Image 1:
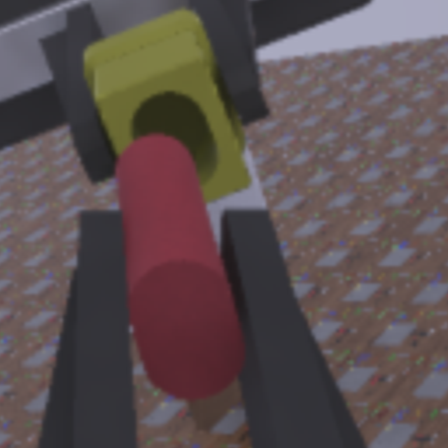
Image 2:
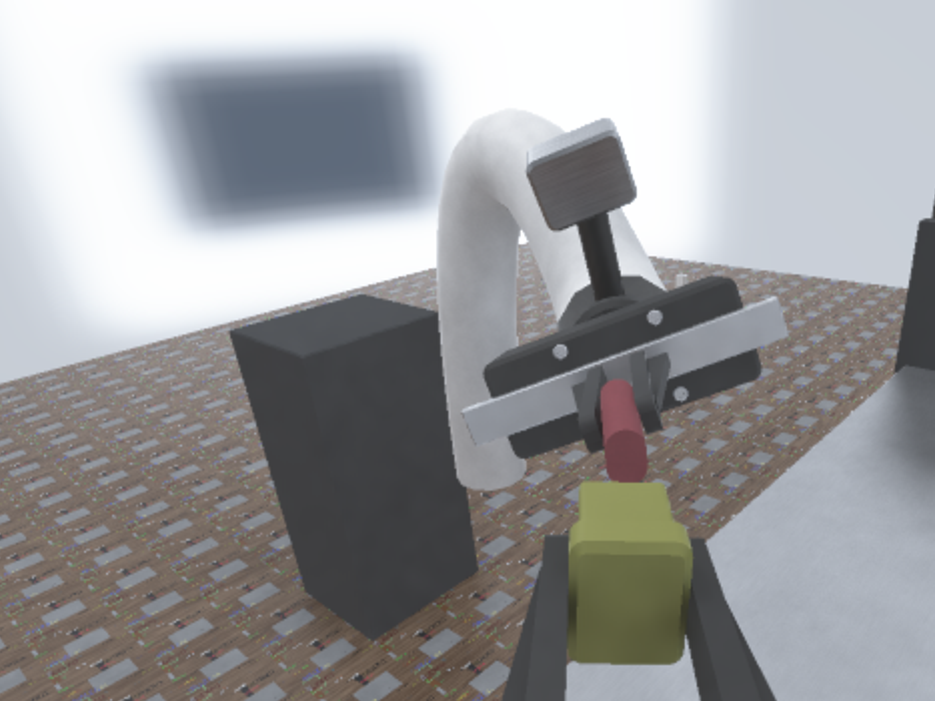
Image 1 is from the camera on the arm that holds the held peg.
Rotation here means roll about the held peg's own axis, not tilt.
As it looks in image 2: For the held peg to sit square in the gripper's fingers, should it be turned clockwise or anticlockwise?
Anticlockwise
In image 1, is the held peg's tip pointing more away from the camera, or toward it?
Away
